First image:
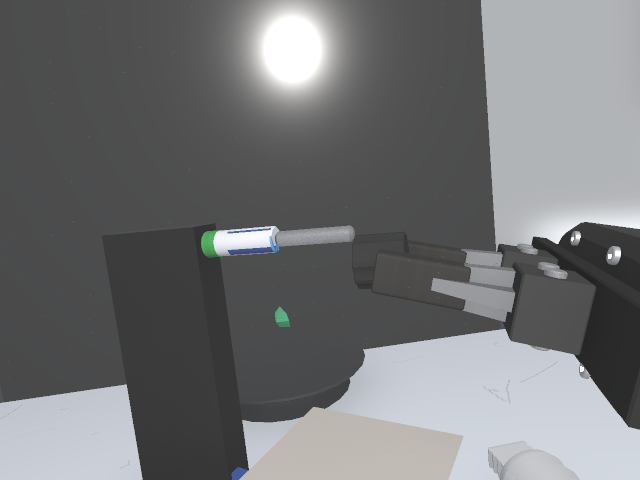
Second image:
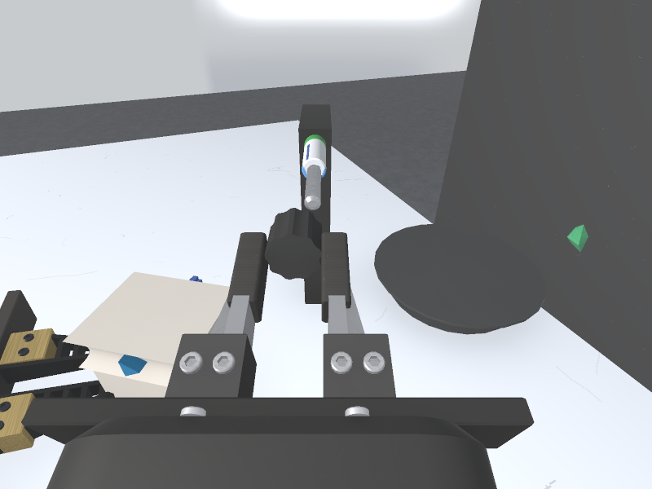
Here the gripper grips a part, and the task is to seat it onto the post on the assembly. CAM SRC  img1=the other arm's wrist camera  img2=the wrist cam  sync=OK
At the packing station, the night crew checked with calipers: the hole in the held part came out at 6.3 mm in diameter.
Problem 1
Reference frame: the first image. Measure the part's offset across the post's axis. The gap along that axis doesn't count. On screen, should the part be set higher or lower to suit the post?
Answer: higher
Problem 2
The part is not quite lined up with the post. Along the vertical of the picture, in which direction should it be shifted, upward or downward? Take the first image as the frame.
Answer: Upward
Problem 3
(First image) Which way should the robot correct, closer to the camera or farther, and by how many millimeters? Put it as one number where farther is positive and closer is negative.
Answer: +4.6 mm
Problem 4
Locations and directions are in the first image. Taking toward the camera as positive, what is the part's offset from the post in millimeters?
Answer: 4.6 mm
